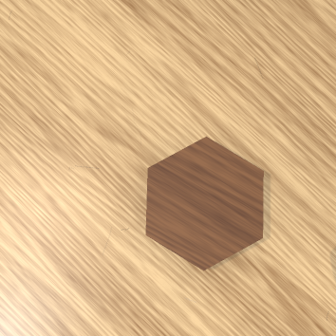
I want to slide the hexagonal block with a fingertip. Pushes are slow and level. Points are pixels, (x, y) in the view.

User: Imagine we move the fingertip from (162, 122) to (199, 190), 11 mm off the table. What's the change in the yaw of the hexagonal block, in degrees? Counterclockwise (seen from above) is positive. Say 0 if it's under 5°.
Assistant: 0
